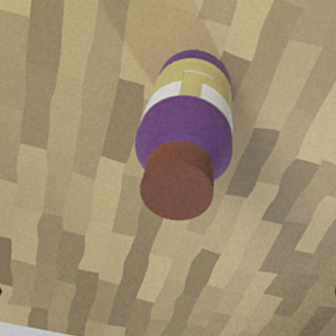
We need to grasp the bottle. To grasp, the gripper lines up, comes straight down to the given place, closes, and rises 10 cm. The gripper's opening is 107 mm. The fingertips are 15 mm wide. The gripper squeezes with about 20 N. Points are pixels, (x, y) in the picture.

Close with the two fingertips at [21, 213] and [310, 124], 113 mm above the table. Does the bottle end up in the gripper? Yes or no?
No
